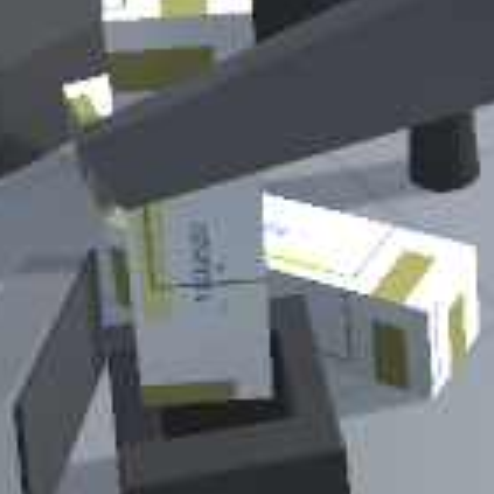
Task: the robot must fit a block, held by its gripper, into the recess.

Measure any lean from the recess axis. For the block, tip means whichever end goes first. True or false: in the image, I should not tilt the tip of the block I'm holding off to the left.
True
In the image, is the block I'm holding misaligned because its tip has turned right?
No
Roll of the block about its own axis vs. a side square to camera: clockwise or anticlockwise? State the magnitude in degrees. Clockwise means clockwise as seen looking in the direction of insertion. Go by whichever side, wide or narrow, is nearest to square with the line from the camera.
1 deg clockwise
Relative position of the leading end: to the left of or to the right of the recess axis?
left
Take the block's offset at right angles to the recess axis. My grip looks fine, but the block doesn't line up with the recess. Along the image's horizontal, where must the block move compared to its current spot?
To the right of it.
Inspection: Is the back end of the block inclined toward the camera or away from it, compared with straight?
The back end is inclined 2° toward the camera.
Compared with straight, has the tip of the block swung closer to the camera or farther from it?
farther
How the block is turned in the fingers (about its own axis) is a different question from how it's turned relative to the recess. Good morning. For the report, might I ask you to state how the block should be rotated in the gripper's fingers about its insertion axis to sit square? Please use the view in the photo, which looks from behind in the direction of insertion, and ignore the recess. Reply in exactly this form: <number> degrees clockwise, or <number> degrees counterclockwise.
19 degrees clockwise
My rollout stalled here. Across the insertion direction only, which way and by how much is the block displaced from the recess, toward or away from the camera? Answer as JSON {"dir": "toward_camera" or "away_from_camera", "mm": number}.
{"dir": "away_from_camera", "mm": 2.3}
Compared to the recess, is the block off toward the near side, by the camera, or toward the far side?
Toward the far side, 2.3 mm.
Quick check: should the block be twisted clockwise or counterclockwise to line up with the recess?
counterclockwise
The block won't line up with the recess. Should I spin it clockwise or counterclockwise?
Spin it 5° counterclockwise.
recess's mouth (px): [221, 383]
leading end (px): [206, 358]
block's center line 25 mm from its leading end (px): [196, 227]
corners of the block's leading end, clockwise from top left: [143, 322], [265, 313], [272, 397], [143, 406]
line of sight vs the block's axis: 49 deg
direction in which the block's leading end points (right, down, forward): [0.03, 0.86, 0.51]
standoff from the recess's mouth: 3.3 mm
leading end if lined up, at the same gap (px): [219, 366]
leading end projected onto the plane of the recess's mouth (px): [208, 375]
